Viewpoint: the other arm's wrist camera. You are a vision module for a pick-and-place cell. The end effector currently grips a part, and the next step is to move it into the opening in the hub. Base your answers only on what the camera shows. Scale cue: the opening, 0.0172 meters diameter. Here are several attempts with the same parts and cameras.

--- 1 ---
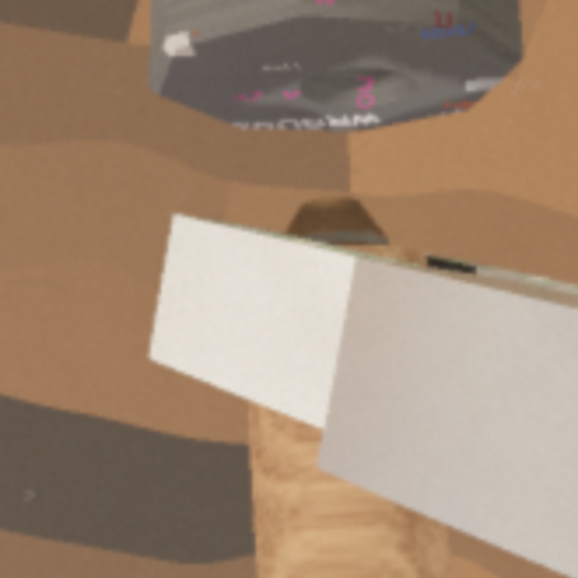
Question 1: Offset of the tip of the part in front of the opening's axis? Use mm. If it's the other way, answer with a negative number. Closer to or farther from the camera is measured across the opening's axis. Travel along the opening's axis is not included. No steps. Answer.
4
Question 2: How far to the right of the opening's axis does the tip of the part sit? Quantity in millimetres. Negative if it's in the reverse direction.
-4

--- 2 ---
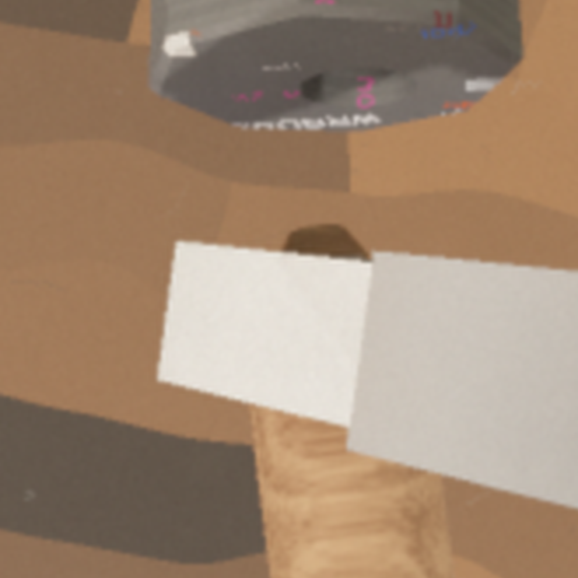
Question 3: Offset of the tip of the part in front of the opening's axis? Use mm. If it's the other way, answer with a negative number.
-6
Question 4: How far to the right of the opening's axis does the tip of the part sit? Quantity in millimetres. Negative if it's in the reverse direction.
-7

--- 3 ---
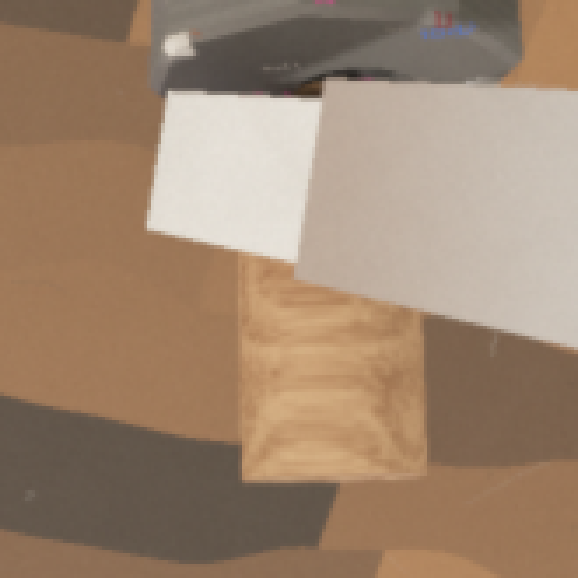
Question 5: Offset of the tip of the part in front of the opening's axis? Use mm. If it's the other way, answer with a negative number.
-1
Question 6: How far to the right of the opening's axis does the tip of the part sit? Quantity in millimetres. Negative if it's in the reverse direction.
-5

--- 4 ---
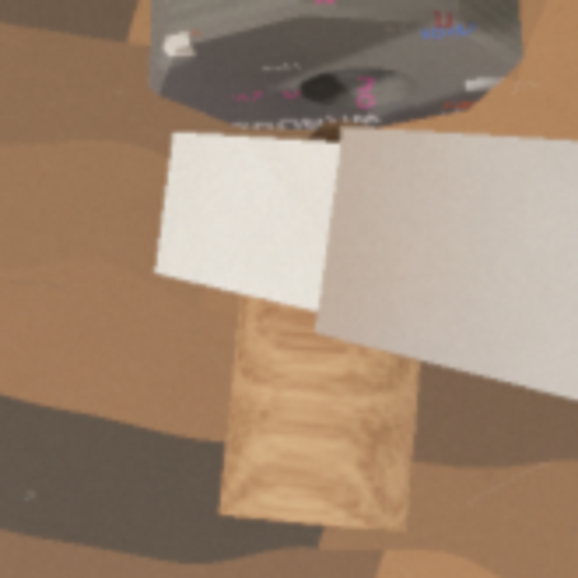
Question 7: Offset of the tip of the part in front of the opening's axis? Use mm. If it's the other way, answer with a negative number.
1
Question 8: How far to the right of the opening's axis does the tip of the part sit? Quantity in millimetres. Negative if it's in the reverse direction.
-2
